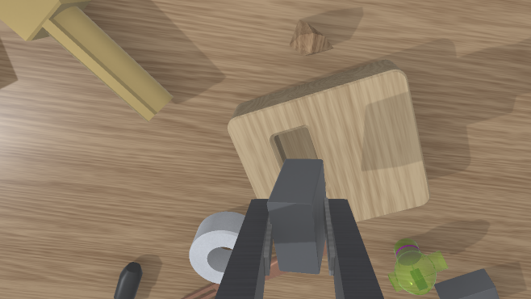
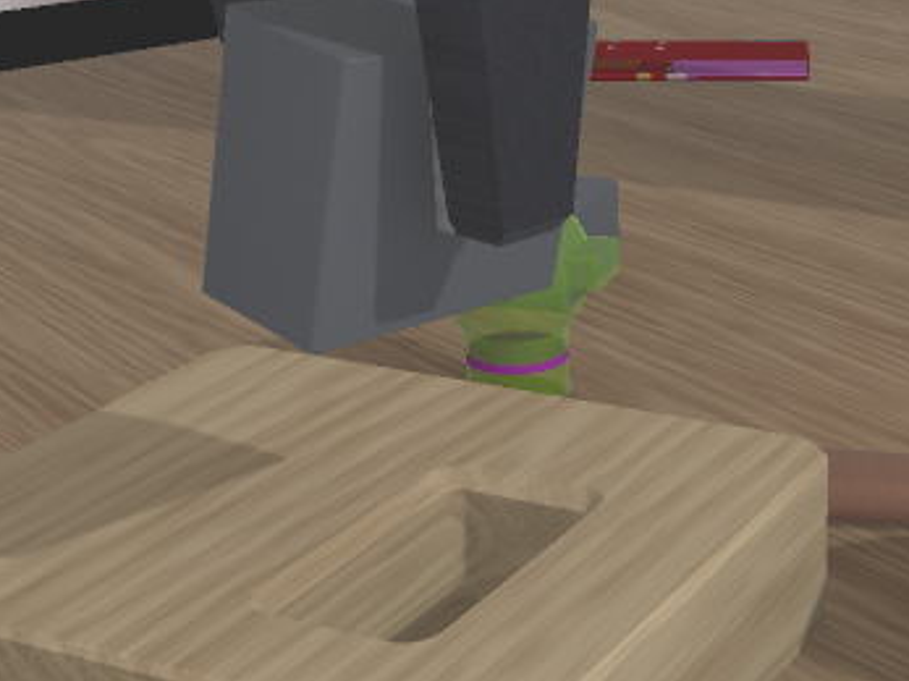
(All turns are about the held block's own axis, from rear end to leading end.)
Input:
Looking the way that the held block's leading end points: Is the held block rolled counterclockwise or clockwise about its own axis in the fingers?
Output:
Counterclockwise
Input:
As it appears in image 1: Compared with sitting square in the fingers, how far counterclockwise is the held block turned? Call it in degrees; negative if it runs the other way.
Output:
+6
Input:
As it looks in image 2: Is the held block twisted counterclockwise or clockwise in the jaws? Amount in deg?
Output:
Counterclockwise, 6 degrees
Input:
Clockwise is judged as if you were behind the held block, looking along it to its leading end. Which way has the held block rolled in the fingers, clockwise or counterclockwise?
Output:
Counterclockwise
